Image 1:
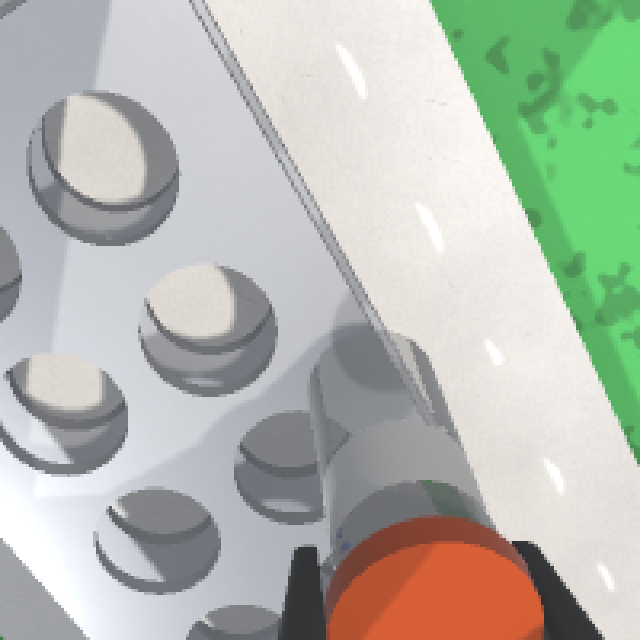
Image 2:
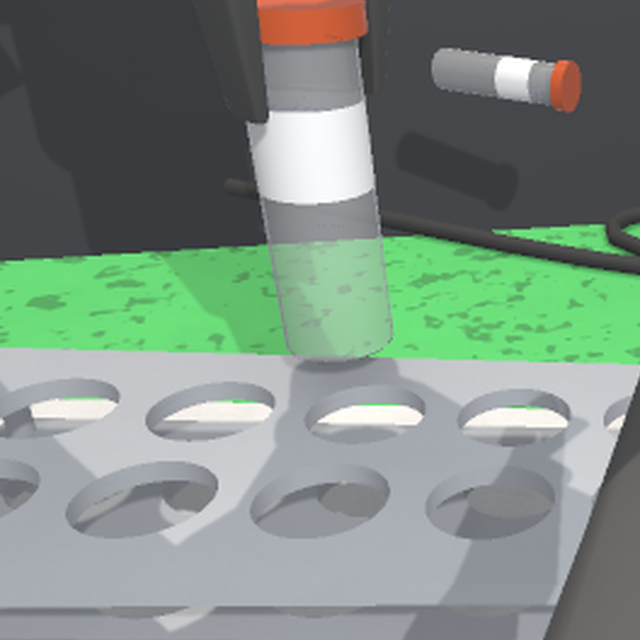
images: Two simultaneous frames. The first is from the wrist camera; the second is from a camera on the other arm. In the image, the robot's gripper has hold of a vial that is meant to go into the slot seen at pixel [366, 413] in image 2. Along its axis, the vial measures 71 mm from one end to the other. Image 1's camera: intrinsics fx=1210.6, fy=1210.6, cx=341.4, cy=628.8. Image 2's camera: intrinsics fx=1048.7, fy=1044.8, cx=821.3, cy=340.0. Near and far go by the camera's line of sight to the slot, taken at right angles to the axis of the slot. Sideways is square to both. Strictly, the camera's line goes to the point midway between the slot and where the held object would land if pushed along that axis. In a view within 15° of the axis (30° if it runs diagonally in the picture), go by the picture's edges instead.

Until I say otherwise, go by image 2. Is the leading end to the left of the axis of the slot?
Yes

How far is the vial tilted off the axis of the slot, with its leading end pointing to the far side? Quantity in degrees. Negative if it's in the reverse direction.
-1.1

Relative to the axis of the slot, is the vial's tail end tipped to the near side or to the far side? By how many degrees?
Far side, 1.1°

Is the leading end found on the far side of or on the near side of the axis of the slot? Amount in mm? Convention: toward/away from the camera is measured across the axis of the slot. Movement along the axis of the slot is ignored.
Far side, 20.9 mm

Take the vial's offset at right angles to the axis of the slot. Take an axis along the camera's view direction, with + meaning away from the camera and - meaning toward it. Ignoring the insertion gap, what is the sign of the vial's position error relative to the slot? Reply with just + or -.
+
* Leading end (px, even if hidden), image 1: [371, 388]
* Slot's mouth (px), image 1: [297, 469]
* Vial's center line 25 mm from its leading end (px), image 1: [389, 457]
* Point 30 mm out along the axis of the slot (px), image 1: [307, 562]
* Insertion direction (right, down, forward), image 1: [-0.08, -0.58, 0.81]
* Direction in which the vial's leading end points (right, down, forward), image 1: [-0.08, -0.56, 0.82]
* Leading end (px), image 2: [341, 342]
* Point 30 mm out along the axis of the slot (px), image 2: [349, 276]
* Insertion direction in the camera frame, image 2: [-0.09, 0.89, 0.46]
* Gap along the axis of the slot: 5.7 mm
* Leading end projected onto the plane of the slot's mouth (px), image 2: [344, 366]
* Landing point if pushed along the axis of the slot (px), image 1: [368, 374]
